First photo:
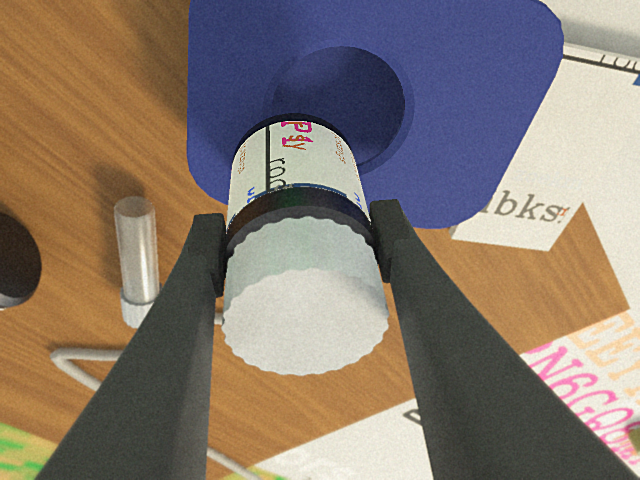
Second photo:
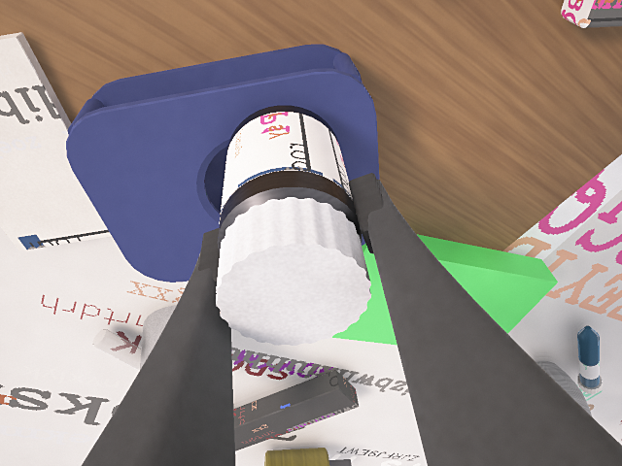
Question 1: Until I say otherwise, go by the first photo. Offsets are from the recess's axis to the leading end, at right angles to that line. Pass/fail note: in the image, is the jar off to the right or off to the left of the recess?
Off to the left
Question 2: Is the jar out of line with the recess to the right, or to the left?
left
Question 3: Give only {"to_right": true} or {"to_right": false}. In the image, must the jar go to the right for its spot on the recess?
{"to_right": true}
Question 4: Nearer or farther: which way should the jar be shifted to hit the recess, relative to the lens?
Nearer
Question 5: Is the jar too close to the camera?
No.
